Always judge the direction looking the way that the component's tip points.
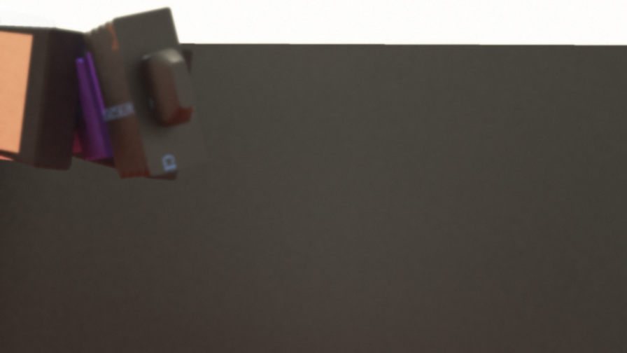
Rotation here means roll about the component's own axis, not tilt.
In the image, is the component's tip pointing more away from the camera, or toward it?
toward

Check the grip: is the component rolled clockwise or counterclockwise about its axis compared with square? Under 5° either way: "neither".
clockwise

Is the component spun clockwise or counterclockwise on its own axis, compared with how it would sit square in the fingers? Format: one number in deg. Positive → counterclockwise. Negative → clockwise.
-19
